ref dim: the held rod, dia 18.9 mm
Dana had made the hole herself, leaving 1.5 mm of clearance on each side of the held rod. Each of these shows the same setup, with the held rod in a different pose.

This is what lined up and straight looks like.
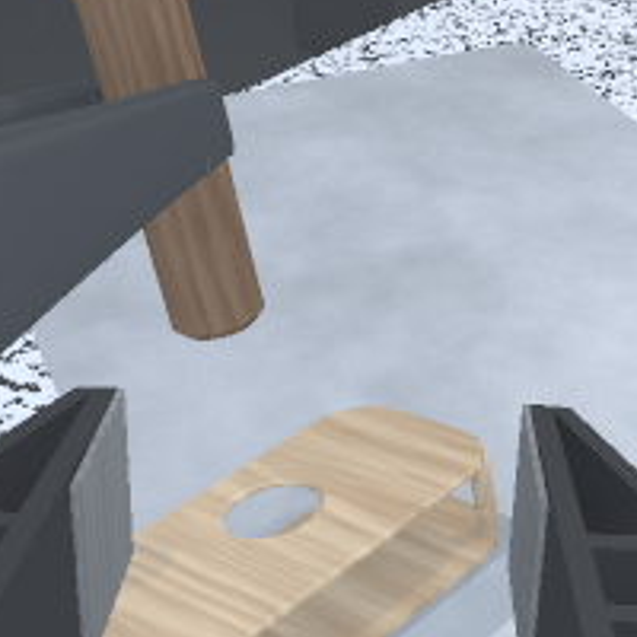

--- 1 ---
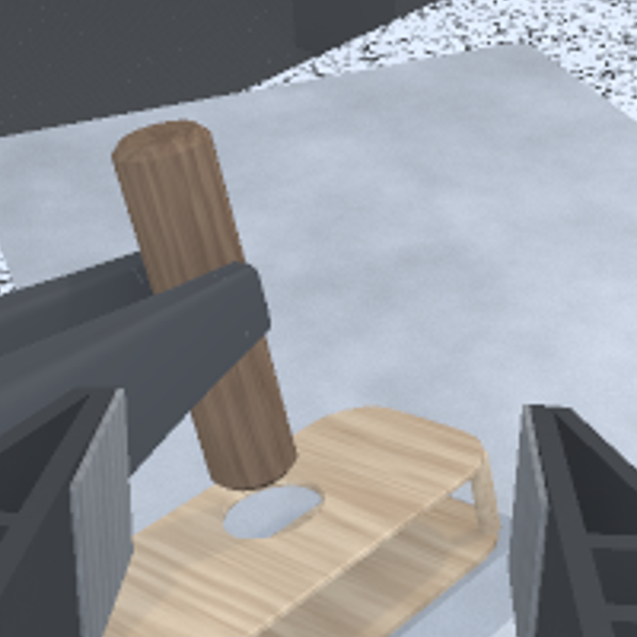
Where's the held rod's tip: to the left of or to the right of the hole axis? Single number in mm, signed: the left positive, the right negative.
1

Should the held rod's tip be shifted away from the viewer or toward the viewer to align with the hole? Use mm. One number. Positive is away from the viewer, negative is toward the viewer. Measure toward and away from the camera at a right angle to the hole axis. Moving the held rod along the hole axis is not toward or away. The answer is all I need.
0

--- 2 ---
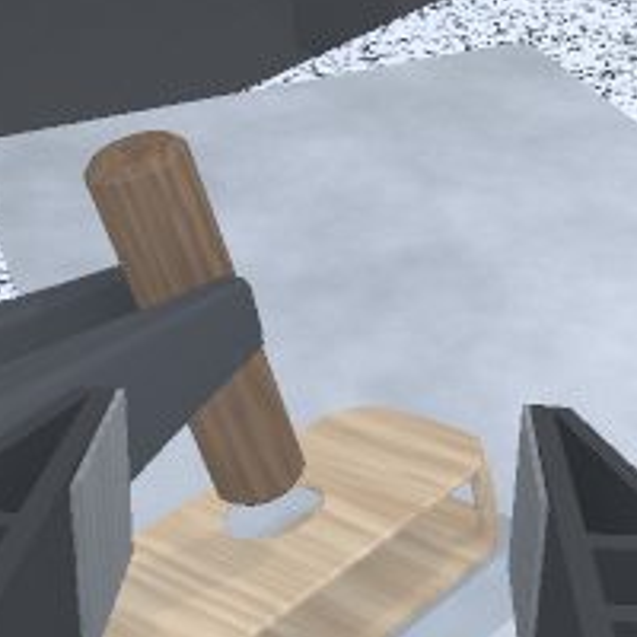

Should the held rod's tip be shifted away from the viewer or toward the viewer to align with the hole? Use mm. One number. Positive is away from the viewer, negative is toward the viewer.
11
